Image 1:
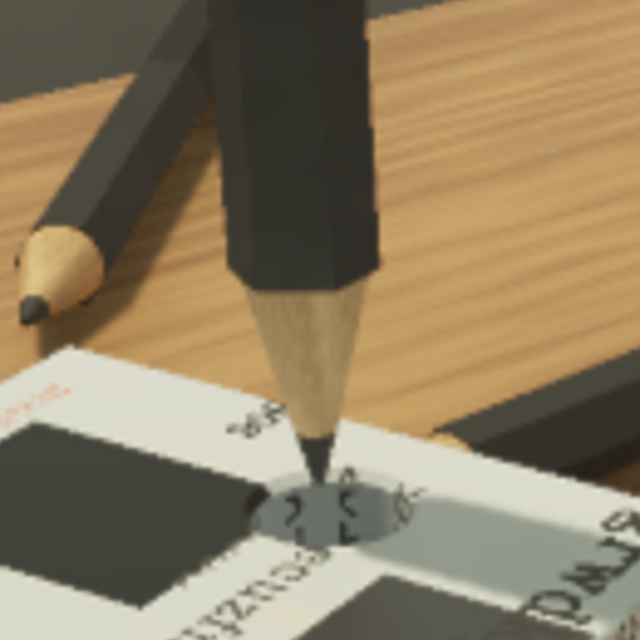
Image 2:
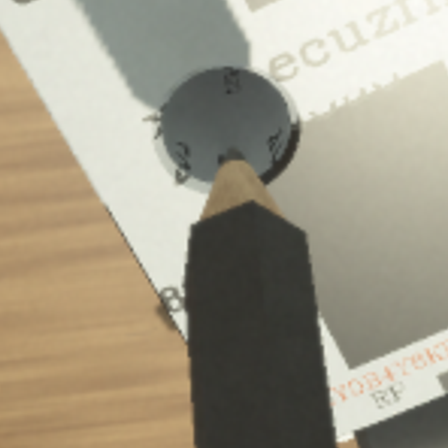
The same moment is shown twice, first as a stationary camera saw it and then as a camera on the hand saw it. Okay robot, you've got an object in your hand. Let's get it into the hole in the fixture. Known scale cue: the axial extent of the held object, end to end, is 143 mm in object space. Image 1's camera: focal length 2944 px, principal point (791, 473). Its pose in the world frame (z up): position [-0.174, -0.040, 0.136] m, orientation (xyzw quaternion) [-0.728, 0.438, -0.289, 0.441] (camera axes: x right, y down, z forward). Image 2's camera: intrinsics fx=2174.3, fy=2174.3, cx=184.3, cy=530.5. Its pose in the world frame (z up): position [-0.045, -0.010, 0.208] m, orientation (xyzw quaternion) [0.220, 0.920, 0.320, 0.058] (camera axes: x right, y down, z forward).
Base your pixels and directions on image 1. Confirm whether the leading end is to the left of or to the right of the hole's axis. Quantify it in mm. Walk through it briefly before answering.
Leading end at (319, 479), hole at (332, 506)
Gap along the axis ≈ 1.9 mm
Pushed straight in, it lands at (319, 502)
Its miss has a component of 12.3 px left
Scale that way ≈ 13.62 px/mm
Offset = 12.3 / 13.62 = 0.9 mm
Answer: Left, 0.9 mm
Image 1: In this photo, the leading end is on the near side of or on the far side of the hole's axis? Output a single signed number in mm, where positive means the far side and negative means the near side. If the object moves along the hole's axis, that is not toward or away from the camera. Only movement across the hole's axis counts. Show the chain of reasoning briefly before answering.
Image 1: leading end at (319, 479), hole at (332, 506)
Image 2: leading end at (233, 151), hole at (226, 131)
Let g be the gap along the axis, d the offset away from image 1's camera, and s the offset to the right in image 1
s ≈ -0.9 mm
In image 1 it looks 2.0 mm out along the axis: 0.89 g + 0.45 d = 2.0
In image 2 it looks 0.4 mm across the axis (right is positive): -0.56 d - 0.83 s = 0.4
Solving: g = 1.9 mm, d = 0.6 mm
Answer: 0.6
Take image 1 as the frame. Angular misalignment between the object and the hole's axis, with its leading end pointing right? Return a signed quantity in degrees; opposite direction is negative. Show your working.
Leading end at (319, 479)
30 mm back along its center line: (292, 89)
If it were straight, that would be at (303, 94)
The difference has a component of 11.1 px left
At about 14.53 px/mm, that's 11.1 / 14.53 = 0.8 mm
Its back end leans asin(0.8 / 30) = 2° that way, so its leading end points right
Answer: 2
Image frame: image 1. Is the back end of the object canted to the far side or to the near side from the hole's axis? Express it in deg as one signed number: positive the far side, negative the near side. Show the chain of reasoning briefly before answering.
Leading end at (319, 479)
30 mm back along its center line: (292, 89)
If it were straight, that would be at (303, 94)
The difference has a component of 5.6 px to the far side
At about 4.73 px/mm, that's 5.6 / 4.73 = 1.2 mm
Its back end leans asin(1.2 / 30) = 2° that way, so its leading end points to the near side
Answer: 2
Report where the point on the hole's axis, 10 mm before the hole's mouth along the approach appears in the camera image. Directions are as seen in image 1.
(327, 384)
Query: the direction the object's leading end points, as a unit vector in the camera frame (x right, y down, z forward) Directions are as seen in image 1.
[0.00, 0.91, 0.41]
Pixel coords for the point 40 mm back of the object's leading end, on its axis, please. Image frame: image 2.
(263, 432)
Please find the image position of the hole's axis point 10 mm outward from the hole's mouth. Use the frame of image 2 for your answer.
(232, 186)
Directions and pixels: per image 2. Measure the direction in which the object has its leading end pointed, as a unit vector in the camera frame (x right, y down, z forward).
[-0.04, -0.65, 0.76]
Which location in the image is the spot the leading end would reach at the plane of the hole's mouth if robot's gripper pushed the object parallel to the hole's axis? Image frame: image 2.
(231, 141)
